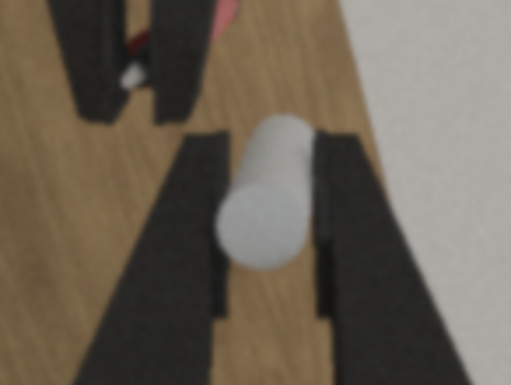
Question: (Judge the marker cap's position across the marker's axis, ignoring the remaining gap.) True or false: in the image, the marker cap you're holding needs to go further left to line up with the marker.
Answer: True

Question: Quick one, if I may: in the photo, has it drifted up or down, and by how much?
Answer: Down, 10.8 mm

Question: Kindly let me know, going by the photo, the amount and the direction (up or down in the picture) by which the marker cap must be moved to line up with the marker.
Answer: Up, 10.8 mm

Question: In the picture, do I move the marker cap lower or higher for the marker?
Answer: Move it higher in the picture.
